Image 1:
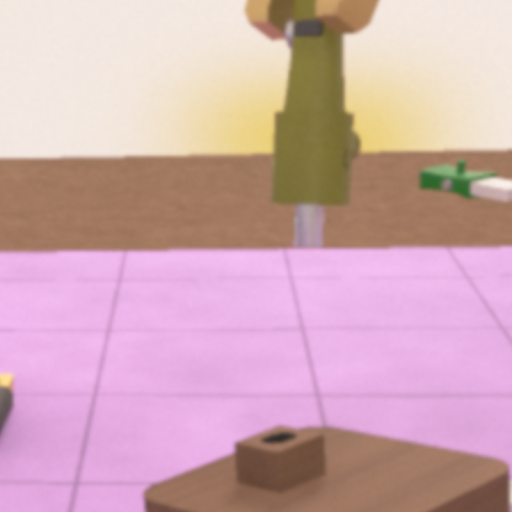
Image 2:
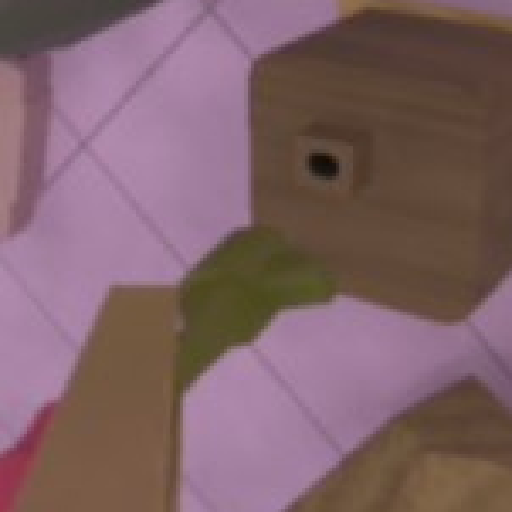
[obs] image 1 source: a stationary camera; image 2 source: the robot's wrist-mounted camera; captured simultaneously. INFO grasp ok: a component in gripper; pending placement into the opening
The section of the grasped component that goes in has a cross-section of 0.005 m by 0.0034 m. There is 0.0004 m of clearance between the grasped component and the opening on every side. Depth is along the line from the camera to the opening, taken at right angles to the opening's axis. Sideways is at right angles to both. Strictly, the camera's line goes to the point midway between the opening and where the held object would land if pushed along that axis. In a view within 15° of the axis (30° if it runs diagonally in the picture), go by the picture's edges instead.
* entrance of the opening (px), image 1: (278, 438)
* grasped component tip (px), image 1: (307, 247)
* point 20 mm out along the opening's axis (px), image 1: (269, 306)
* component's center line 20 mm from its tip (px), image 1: (314, 109)
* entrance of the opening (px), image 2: (323, 165)
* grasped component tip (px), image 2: (279, 244)
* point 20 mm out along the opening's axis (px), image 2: (251, 211)
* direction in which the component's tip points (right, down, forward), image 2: [0.37, -0.44, 0.82]
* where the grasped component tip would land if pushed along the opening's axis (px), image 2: (375, 177)
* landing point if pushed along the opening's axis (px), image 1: (318, 422)
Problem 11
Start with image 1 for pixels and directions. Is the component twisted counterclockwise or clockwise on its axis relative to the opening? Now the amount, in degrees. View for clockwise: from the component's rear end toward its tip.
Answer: Unclear from this view: somewhere between 12° counterclockwise and 42° counterclockwise. A closer look or another angle would help.
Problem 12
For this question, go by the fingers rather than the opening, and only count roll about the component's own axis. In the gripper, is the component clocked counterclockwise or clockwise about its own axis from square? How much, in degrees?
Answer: Unclear from this view: probably between 11° counterclockwise and 42° counterclockwise. A closer look or another angle would help.
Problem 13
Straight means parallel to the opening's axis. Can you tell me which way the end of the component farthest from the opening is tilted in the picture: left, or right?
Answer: Right
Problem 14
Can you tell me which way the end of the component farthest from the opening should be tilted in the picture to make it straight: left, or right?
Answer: Left
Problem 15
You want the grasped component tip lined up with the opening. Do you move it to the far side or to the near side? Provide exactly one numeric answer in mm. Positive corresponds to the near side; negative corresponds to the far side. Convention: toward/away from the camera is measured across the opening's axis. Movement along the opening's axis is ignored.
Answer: 6.8
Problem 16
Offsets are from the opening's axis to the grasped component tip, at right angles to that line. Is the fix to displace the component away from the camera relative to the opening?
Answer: No
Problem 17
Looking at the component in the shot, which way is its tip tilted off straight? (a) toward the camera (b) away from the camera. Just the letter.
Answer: a
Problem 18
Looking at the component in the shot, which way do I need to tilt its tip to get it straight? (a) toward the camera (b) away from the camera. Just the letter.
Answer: b
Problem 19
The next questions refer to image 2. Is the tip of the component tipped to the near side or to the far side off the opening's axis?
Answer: far side
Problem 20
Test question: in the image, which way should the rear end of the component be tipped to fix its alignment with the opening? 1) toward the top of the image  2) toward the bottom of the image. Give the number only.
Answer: 1
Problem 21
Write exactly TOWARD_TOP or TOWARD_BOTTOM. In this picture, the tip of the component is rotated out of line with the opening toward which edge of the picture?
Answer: TOWARD_TOP
